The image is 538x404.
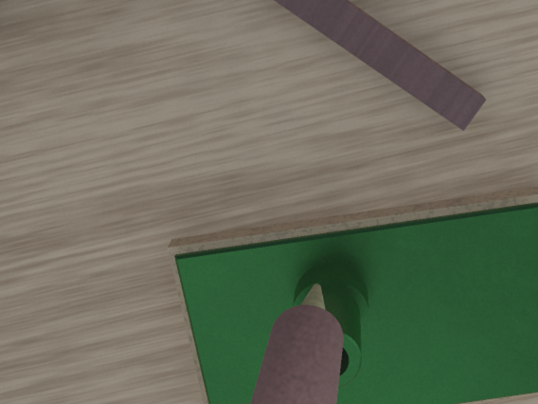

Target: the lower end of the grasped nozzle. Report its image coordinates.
(316, 287)
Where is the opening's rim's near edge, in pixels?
(329, 342)
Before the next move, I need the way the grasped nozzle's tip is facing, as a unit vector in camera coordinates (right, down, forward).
[0.00, -0.34, 0.94]
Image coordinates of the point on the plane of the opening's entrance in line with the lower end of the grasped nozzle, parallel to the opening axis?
(317, 284)
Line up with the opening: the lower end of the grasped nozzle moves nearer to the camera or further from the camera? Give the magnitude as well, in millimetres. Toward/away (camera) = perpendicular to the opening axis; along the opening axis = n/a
16.5 mm further
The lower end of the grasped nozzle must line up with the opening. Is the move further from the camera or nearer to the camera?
Further
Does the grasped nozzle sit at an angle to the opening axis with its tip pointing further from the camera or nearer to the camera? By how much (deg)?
1 deg nearer
